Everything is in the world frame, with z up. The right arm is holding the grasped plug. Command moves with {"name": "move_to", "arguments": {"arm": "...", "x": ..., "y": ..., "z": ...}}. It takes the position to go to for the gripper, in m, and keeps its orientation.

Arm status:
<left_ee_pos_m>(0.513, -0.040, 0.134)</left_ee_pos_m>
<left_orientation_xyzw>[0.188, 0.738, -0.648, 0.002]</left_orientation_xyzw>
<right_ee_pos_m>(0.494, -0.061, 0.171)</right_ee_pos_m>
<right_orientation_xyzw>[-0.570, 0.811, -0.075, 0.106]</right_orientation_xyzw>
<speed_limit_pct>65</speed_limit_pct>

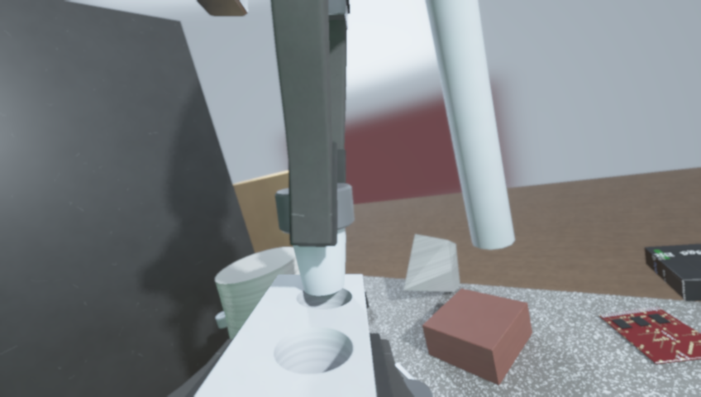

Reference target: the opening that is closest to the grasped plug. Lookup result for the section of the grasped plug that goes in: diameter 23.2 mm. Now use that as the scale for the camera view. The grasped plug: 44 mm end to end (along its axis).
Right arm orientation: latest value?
[-0.570, 0.811, -0.075, 0.106]

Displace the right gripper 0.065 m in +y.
{"name": "move_to", "arguments": {"arm": "right", "x": 0.494, "y": 0.004, "z": 0.171}}
